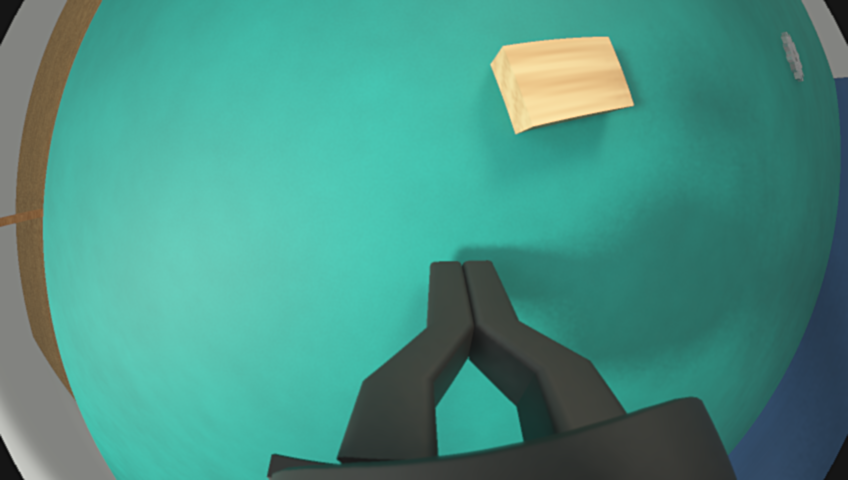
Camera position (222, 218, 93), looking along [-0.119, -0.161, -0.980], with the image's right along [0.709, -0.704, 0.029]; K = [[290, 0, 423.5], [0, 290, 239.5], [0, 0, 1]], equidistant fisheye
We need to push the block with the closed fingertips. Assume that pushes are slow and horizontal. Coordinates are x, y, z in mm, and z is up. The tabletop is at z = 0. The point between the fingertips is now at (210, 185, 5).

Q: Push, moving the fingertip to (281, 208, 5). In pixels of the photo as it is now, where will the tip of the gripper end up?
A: (561, 87)

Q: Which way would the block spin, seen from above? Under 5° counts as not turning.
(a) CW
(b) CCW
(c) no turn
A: a
